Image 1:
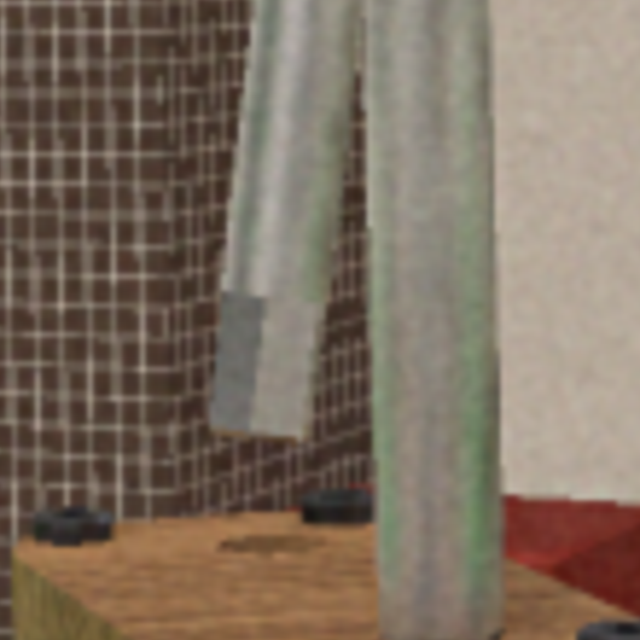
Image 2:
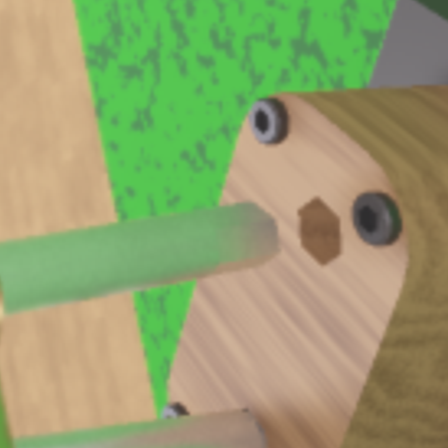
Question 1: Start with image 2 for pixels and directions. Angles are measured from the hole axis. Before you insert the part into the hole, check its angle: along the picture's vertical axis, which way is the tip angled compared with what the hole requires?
Up
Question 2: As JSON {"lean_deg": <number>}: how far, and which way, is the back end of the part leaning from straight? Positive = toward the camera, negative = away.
{"lean_deg": 9}
